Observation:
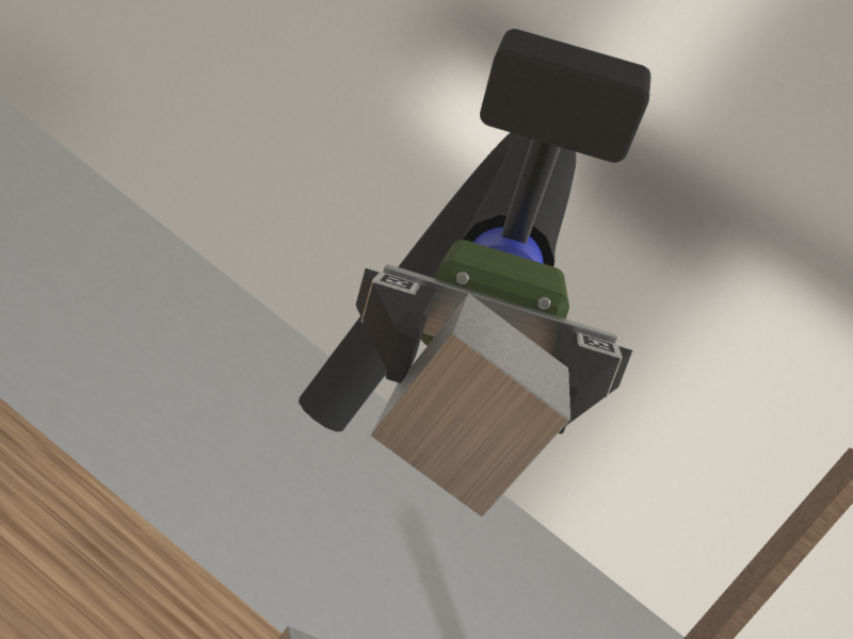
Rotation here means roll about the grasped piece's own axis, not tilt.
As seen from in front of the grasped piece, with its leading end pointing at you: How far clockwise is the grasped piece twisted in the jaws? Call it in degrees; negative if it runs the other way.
20
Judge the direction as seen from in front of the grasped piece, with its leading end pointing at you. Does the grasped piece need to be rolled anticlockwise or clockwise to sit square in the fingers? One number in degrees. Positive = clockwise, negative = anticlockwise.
-20
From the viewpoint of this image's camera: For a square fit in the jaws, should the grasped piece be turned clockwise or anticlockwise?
anticlockwise
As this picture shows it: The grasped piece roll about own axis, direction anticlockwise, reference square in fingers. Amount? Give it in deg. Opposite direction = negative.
-20
